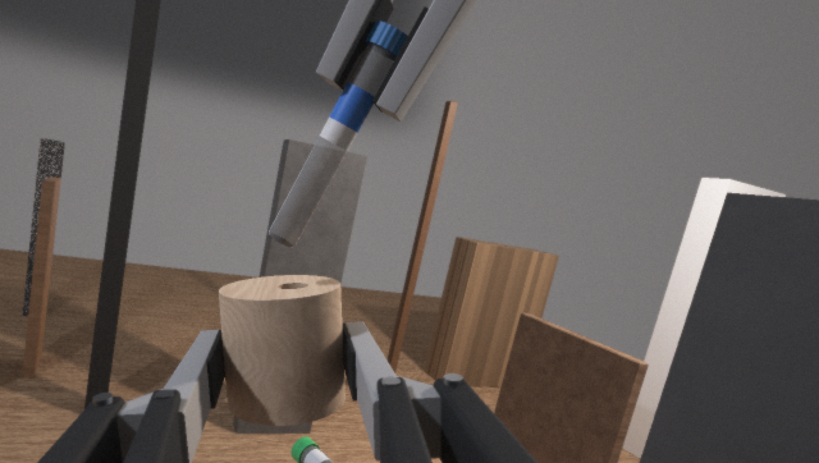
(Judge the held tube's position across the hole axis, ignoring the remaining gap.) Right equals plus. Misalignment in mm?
-3.1 mm
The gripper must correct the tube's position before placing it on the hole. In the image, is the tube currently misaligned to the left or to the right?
To the left
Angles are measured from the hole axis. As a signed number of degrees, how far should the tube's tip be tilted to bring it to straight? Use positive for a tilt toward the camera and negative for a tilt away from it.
+9°
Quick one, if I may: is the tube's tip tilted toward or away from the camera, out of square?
Away
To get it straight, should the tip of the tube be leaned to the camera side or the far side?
Lean it 9° to the camera side.
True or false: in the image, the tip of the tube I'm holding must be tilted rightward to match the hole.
True
